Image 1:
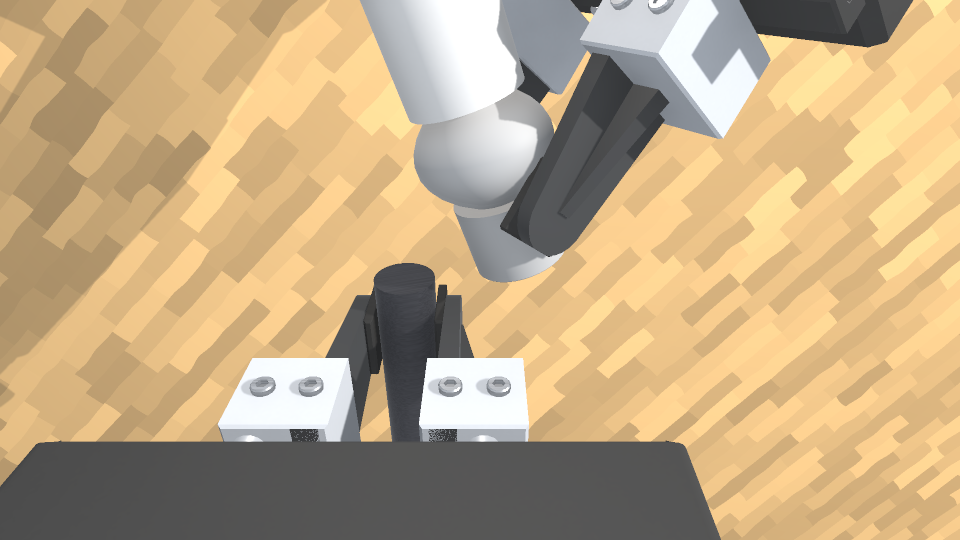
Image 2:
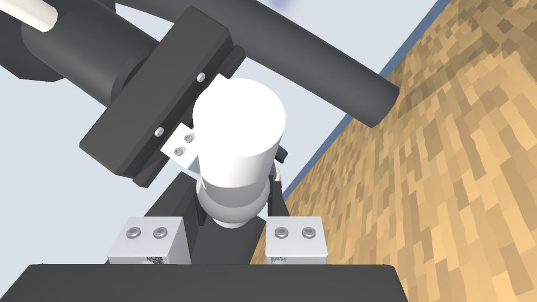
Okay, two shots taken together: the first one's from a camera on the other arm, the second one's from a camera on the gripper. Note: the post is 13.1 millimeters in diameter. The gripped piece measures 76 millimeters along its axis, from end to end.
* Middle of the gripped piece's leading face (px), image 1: [521, 255]
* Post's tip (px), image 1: [404, 278]
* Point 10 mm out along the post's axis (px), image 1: [400, 236]
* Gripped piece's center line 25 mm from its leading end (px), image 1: [484, 150]
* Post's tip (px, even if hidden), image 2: [259, 158]
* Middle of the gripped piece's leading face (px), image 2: [231, 206]
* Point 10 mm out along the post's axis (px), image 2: [257, 155]
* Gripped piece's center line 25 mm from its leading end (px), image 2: [233, 187]
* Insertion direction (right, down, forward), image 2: [0.04, 0.18, 0.98]
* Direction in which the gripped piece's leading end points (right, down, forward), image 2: [-0.13, 0.44, 0.89]
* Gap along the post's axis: 4 mm
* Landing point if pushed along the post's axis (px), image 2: [233, 206]
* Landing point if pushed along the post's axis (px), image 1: [521, 270]
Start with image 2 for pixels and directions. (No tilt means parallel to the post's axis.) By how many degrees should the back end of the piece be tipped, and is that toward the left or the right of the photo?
10°, toward the left.
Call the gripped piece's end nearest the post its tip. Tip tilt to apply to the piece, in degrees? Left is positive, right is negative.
-10°
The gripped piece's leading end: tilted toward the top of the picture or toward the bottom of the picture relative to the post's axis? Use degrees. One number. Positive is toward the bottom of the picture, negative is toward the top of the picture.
+16
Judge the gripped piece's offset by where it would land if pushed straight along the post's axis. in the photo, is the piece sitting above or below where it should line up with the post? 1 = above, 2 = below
2
